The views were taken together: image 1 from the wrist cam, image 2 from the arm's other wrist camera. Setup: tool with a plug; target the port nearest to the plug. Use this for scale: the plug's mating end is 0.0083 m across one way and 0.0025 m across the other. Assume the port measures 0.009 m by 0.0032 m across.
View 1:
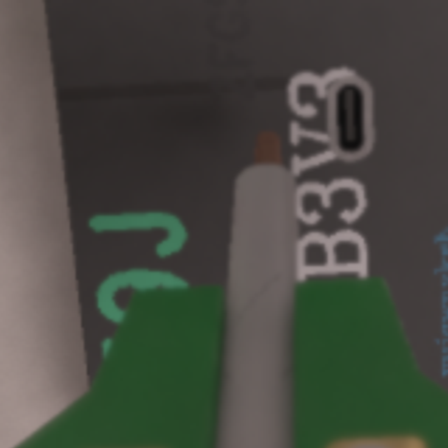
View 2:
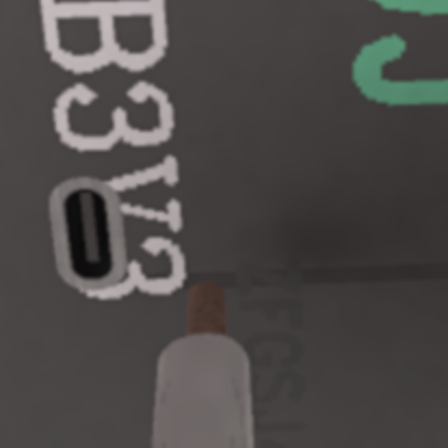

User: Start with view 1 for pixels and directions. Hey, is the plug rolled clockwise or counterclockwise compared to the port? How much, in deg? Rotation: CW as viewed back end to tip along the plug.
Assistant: 0°

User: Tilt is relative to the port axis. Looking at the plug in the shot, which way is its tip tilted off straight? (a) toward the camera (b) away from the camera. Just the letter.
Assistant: a

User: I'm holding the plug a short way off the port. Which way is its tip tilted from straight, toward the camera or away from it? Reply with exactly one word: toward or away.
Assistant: toward

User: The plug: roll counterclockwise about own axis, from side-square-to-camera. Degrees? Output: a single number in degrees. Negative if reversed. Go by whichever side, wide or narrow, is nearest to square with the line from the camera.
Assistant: 4

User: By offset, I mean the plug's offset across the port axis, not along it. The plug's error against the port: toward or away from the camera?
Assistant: Toward

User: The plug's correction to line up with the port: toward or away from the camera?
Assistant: Away

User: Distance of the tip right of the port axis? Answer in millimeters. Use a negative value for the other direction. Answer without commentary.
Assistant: -9.1

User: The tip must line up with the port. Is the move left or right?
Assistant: right
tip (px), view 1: (269, 161)
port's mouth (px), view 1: (350, 118)
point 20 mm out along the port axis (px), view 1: (362, 228)
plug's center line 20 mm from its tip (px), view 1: (264, 310)
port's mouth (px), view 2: (88, 234)
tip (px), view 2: (208, 327)
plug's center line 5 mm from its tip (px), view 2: (207, 378)
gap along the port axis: 9.0 mm
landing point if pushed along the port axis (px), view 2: (212, 237)
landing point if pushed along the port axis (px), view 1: (270, 117)
